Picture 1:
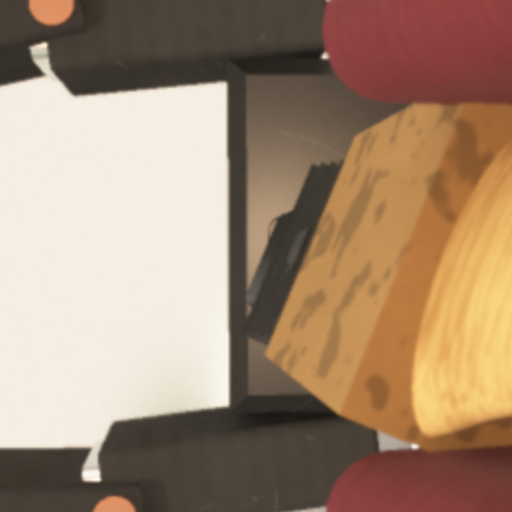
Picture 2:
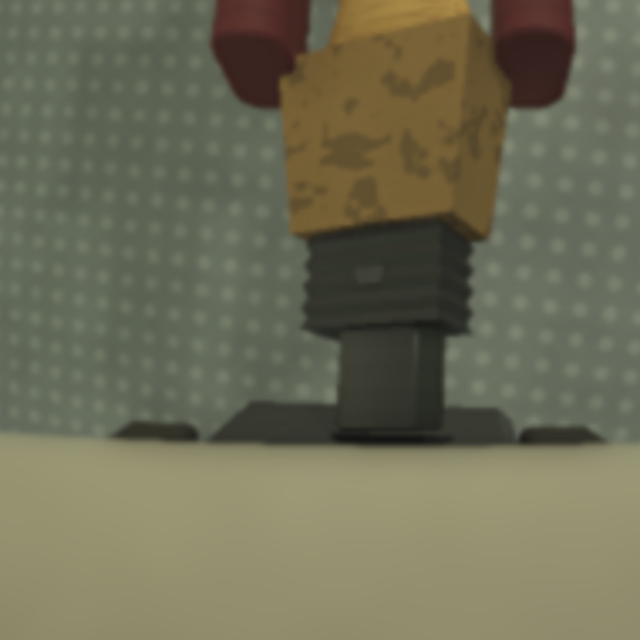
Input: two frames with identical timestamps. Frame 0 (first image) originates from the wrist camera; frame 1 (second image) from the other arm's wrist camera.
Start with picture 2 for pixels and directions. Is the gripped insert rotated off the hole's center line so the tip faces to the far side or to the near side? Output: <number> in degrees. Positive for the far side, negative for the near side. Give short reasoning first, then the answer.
If it were straight, the gripped insert would be seen about 75° from end-on
It's seen about 95° from end-on
Its back end leans 95 - 75 = 20° to the far side, so its tip points to the near side
Answer: -20
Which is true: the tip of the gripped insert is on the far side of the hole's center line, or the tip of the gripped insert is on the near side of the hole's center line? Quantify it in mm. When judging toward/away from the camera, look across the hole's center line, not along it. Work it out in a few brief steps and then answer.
Tip at [382, 429], hole at [390, 440]
Gap along the axis ≈ 1.8 mm
Pushed straight in, it lands at [382, 444]
Its miss has a component of 3.8 px to the near side
Scale that way ≈ 2.28 px/mm
Offset = 3.8 / 2.28 = 1.7 mm
Answer: 1.7 mm to the near side
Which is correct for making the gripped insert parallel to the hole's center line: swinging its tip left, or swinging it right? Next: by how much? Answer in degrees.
2° right
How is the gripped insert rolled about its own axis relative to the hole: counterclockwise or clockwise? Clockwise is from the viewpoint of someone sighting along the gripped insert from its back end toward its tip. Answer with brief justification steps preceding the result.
Across its tip, its midline runs from [335, 429] to [432, 429]
Matched to the hole, that would run from [327, 427] to [437, 431]
So it's rolled about 24° clockwise
Answer: clockwise
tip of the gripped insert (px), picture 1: [279, 264]
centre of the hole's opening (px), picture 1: [295, 271]
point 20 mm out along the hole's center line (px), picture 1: [298, 276]
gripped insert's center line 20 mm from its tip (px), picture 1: [351, 268]
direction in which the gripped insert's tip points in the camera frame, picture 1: [-0.41, -0.01, 0.91]
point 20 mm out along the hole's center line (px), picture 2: [391, 270]
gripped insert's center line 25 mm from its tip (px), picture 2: [390, 222]
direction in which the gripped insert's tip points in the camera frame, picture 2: [-0.05, 0.97, -0.25]
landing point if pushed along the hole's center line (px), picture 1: [279, 264]
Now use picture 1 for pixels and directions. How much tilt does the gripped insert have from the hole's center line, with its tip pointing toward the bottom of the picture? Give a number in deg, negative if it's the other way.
0
